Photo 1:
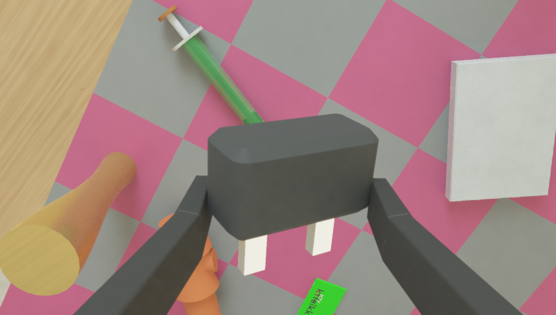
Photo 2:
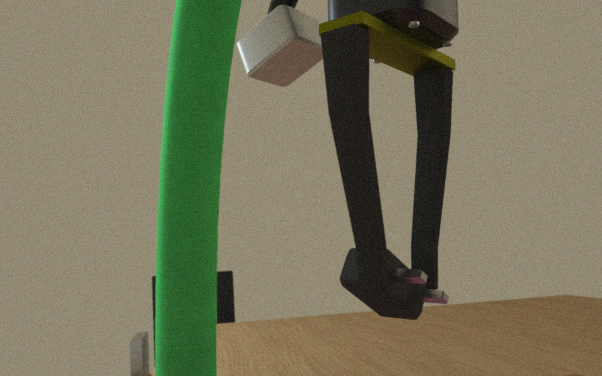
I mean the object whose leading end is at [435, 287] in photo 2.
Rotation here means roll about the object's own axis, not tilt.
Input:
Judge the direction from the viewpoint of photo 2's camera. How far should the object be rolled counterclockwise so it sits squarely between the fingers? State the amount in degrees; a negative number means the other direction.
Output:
29.4

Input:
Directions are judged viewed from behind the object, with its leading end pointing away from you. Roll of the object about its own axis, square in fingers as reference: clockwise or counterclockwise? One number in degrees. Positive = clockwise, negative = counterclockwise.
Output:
-29.4

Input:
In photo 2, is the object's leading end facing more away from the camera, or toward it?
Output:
Toward

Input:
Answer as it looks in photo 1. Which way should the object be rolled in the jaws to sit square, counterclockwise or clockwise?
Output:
Clockwise

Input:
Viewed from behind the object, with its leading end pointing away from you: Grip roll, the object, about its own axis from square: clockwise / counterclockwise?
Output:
Counterclockwise
